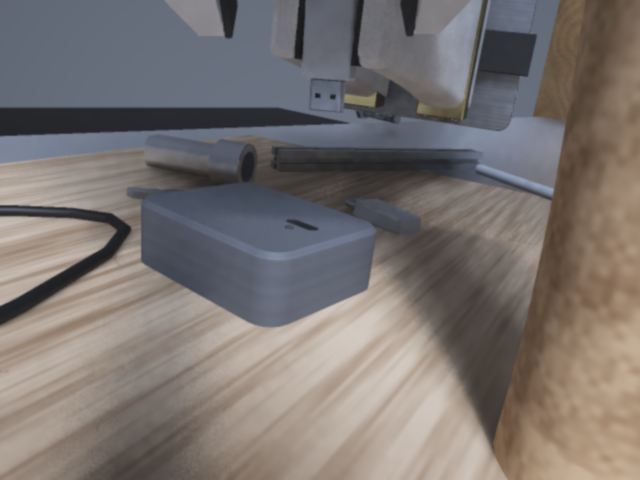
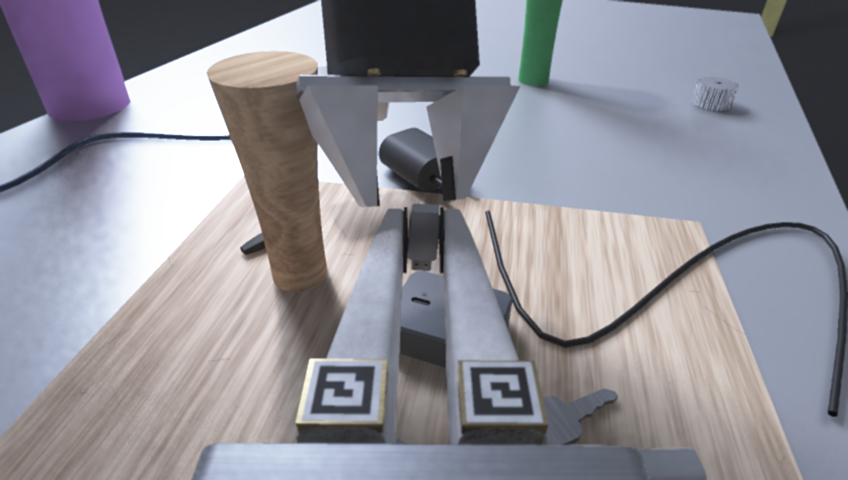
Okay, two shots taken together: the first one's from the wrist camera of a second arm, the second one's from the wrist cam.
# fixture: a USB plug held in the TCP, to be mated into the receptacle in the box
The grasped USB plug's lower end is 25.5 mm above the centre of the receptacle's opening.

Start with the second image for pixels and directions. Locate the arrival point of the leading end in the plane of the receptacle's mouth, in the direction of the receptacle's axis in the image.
(420, 314)
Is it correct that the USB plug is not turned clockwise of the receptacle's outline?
Yes
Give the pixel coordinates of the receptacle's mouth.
(420, 301)
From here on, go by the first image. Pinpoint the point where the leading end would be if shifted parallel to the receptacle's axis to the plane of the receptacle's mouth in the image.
(314, 216)
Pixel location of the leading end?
(326, 111)
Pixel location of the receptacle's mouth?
(302, 224)
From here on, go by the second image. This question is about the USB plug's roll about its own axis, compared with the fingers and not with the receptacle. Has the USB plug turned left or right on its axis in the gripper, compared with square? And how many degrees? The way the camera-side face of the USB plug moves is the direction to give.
0°
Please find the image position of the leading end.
(420, 268)
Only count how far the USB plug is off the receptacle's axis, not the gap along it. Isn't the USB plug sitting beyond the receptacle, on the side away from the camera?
No
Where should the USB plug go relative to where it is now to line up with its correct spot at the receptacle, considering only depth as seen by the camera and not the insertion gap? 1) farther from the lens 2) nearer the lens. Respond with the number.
1
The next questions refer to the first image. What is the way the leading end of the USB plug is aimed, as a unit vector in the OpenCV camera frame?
[-0.07, 0.96, 0.28]
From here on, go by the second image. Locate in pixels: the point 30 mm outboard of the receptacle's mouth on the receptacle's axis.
(421, 247)
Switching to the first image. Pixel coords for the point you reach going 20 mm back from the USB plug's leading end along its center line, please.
(332, 18)
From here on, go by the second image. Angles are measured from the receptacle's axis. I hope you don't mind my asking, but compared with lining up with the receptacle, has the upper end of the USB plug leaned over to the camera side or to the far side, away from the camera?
Camera side
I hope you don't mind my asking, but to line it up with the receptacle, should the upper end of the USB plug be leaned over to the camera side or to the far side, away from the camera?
Far side
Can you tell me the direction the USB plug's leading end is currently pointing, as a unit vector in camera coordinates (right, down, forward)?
[-0.06, 0.78, 0.63]
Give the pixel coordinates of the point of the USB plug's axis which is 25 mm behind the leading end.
(424, 218)
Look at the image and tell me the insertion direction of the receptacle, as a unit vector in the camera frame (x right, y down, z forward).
[-0.01, 0.80, 0.60]
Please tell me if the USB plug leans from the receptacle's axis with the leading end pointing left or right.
left
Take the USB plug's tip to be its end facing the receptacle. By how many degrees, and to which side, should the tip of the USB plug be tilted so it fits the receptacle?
3° to the right
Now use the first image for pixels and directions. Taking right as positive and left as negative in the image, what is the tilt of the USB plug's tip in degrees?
2°
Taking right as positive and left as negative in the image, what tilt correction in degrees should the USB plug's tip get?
-2°
